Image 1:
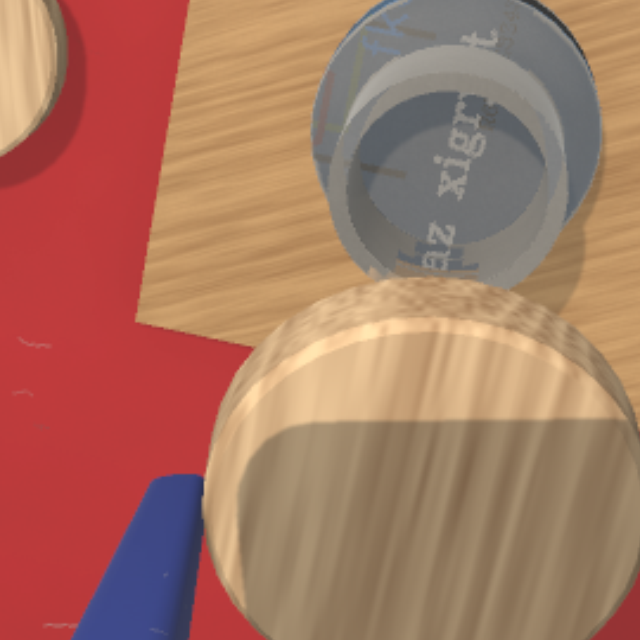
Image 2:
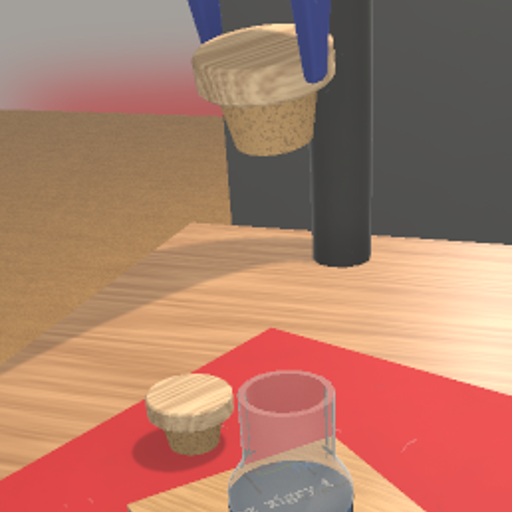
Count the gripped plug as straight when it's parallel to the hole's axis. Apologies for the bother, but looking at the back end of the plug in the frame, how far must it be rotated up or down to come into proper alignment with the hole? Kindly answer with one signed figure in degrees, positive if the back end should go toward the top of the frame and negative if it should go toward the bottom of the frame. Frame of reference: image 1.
+10°

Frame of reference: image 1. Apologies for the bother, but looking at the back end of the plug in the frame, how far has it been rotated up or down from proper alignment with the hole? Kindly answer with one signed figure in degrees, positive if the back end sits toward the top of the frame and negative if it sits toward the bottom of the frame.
-10°

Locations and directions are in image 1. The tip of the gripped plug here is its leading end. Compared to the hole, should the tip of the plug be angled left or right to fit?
Right.

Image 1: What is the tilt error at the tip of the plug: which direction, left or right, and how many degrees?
Left, 4°
